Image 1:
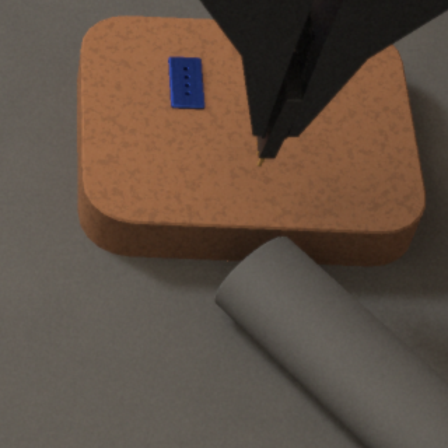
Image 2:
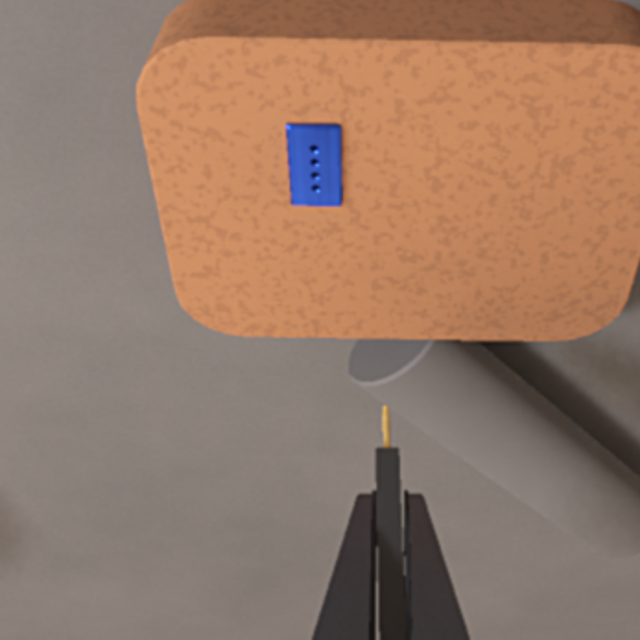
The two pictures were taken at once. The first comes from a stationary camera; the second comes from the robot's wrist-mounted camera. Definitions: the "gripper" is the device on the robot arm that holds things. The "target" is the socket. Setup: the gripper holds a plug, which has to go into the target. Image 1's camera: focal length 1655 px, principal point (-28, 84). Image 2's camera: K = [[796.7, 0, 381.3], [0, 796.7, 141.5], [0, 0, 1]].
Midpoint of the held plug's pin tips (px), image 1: (258, 148)
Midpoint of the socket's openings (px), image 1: (186, 80)
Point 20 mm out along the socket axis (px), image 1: (197, 25)
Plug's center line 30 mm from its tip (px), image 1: (288, 84)
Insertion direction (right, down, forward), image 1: [-0.03, 0.63, 0.77]
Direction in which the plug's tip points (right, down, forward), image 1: [-0.05, 0.46, 0.88]
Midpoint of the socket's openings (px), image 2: (314, 169)
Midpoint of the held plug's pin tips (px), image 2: (386, 416)
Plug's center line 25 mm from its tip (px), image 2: (391, 597)
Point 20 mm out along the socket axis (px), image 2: (304, 268)
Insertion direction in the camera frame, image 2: [0.00, -0.61, 0.79]
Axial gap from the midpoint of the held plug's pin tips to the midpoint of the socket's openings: 19.1 mm
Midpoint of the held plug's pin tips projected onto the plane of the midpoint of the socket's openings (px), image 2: (386, 320)
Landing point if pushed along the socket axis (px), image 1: (244, 199)

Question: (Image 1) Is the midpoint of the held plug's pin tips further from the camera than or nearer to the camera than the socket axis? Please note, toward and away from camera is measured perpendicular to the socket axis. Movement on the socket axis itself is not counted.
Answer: Nearer

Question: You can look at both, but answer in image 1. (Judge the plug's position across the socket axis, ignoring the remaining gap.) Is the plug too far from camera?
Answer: No

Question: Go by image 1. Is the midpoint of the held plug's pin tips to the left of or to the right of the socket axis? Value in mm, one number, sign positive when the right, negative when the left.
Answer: +19.1

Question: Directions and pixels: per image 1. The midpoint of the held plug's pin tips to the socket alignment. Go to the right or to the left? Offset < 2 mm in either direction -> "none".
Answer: Left

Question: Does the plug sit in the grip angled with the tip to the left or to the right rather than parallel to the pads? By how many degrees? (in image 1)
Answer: Left, 1 degree

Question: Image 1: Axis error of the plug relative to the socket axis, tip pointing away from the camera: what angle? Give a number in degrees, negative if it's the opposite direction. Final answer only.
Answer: +11

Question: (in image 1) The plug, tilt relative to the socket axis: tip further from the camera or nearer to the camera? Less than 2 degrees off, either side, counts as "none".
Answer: Further

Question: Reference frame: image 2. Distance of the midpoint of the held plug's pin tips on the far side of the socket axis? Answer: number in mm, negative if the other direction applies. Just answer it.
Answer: +33.8
